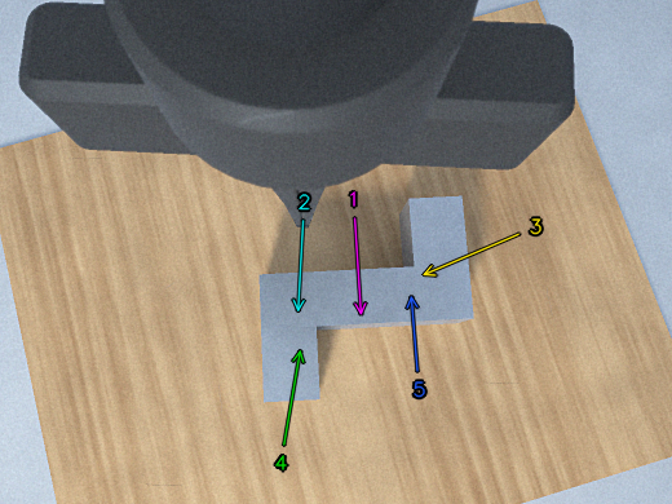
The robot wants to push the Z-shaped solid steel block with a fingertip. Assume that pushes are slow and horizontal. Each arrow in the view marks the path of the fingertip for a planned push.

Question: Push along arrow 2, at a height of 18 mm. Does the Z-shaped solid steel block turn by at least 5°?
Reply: Yes.
